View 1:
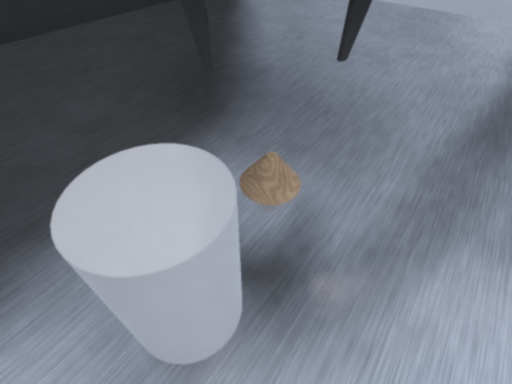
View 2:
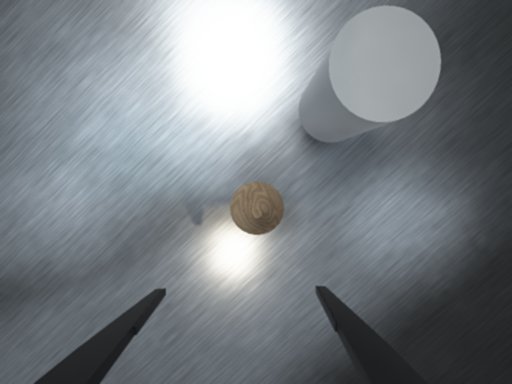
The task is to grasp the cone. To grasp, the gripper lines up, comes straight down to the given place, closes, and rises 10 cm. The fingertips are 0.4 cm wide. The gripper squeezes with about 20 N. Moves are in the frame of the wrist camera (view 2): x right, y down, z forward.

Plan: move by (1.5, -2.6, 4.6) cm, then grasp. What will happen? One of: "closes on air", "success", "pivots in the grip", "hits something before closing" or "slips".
closes on air

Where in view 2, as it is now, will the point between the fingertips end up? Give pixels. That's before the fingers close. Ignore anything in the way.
(263, 232)
